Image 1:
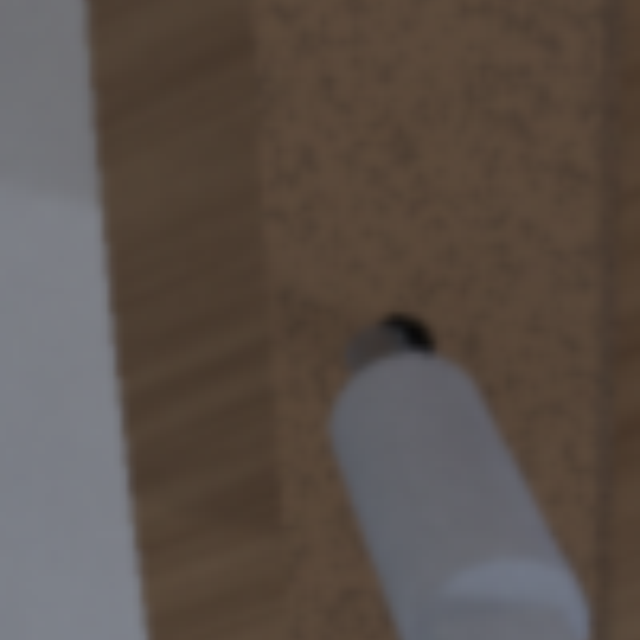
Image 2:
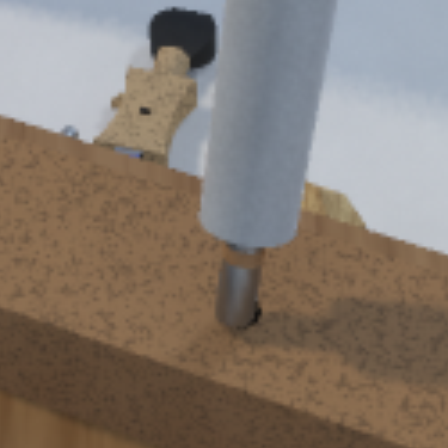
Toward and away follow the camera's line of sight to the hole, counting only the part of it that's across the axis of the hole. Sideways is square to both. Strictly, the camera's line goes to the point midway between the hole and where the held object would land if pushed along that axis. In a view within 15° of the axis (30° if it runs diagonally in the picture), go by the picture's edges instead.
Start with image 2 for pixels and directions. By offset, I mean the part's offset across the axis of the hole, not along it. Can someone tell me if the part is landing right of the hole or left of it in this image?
It's landing left of it.
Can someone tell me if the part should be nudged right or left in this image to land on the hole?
It should be nudged right.
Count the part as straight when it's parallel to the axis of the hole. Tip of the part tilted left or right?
Left
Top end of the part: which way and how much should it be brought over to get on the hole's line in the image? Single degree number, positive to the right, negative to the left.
-10°
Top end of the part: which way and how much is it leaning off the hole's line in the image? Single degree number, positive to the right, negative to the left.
10°
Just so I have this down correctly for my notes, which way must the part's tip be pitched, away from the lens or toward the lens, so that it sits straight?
Away
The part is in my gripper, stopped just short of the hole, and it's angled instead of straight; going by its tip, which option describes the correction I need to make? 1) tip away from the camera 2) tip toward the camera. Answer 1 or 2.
1
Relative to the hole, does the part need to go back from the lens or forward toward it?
Back from the lens, 2 mm.
